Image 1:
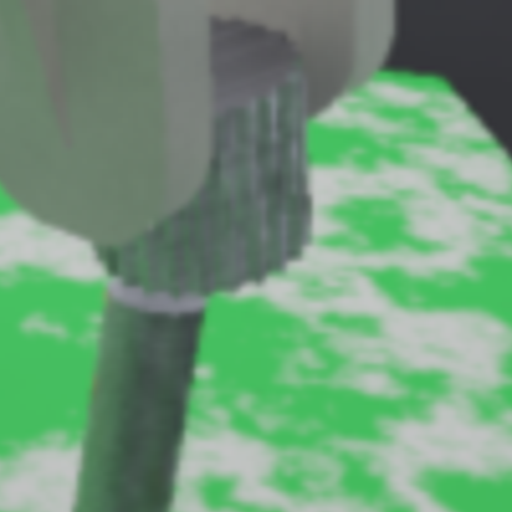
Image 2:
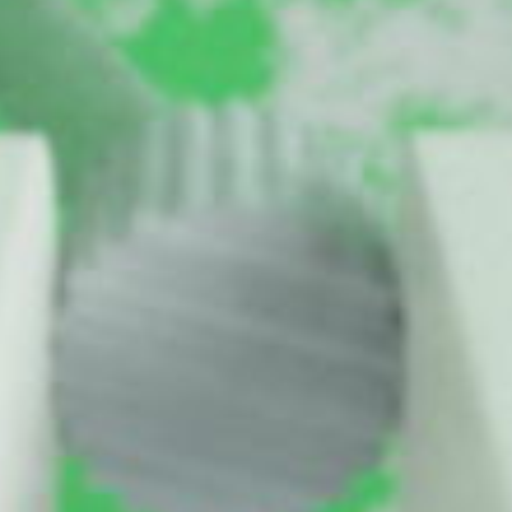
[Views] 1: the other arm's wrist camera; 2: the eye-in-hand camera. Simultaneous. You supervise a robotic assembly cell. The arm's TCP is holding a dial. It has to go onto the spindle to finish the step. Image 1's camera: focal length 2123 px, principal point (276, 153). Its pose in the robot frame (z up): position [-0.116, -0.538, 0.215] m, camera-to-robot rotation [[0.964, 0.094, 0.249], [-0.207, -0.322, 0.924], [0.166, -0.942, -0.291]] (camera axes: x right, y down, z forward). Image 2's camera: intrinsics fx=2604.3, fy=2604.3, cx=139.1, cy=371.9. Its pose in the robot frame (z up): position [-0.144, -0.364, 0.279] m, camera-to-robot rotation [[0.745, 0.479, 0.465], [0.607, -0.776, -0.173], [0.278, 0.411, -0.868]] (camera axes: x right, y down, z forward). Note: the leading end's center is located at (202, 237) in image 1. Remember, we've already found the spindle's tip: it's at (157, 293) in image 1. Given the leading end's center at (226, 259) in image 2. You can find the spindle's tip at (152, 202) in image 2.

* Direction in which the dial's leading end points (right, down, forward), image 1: [0.06, 0.87, 0.49]

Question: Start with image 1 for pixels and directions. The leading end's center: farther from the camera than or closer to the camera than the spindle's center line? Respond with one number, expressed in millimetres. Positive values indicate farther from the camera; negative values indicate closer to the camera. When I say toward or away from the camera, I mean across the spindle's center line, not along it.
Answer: 1.0

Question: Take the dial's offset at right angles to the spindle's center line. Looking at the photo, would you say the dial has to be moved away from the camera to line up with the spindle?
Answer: No

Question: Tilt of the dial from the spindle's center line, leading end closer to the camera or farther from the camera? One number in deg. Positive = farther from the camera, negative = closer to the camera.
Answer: 13
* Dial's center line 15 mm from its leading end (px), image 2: (226, 368)
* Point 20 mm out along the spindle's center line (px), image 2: (271, 351)

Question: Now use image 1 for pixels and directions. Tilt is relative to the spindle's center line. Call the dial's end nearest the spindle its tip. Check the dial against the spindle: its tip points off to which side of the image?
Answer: Right
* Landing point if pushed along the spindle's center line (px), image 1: (193, 294)
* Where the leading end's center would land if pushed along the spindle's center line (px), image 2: (198, 226)
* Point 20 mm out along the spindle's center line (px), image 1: (195, 57)
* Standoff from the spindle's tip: 5.0 mm

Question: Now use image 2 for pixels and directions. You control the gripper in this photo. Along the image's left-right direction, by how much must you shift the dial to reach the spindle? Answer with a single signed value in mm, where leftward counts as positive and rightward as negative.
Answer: +2.6 mm

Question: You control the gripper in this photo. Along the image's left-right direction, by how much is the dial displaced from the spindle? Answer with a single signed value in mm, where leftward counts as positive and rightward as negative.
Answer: -2.6 mm
